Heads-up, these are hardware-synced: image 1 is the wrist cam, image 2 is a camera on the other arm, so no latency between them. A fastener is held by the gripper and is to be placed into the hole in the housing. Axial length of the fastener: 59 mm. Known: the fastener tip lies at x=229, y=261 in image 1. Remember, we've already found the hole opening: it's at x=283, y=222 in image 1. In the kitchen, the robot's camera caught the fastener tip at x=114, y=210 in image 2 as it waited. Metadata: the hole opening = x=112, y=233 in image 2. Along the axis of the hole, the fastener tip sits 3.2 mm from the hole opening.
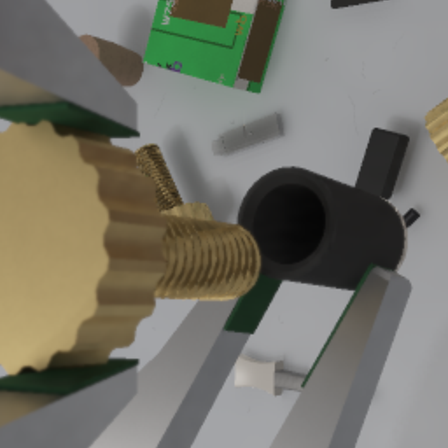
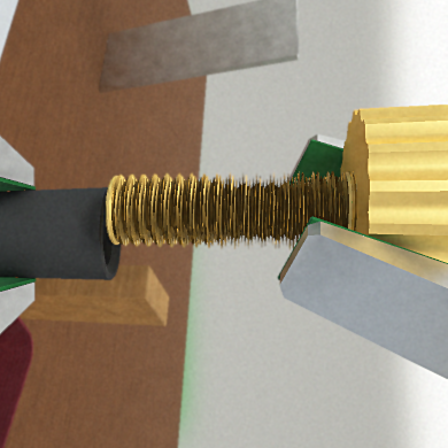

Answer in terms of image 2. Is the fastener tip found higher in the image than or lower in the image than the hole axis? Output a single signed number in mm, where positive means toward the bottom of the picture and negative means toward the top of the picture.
-5.5

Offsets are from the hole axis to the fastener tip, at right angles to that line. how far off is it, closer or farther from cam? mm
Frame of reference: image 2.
closer, 12.1 mm

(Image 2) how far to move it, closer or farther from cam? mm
farther, 12.1 mm

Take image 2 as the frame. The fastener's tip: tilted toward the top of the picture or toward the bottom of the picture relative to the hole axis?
Up

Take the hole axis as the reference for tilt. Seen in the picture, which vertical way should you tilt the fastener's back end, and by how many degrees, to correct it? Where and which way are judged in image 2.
Up, 2°

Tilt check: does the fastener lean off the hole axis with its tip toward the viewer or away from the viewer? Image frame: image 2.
Away

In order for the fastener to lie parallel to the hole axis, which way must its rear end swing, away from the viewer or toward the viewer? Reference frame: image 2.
Away
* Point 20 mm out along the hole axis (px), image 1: x=228, y=208
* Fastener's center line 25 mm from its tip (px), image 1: x=154, y=255
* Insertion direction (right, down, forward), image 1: [0.65, 0.13, 0.75]
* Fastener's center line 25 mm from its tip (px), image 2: x=233, y=211
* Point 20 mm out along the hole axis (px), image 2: x=196, y=233
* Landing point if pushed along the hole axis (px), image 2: x=100, y=210
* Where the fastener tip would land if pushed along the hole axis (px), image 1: x=238, y=263
